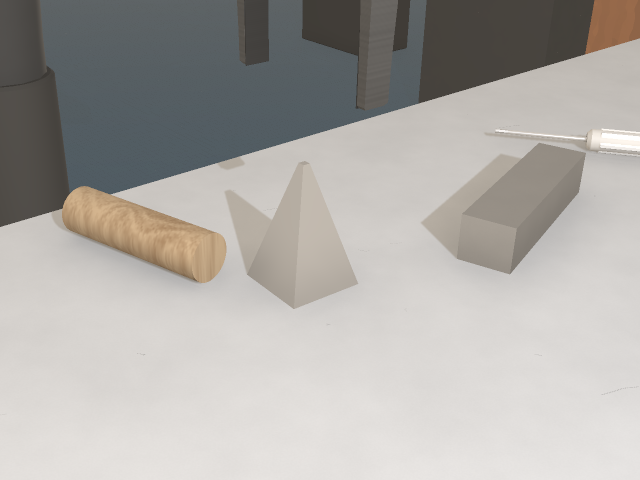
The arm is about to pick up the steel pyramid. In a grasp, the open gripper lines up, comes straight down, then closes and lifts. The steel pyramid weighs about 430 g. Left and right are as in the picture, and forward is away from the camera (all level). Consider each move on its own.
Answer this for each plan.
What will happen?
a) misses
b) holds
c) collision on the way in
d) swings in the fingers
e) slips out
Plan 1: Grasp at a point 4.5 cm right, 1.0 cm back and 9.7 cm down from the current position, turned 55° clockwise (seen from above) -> a
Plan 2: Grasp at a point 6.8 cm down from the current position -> b
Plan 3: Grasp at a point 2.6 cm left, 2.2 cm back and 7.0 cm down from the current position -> a
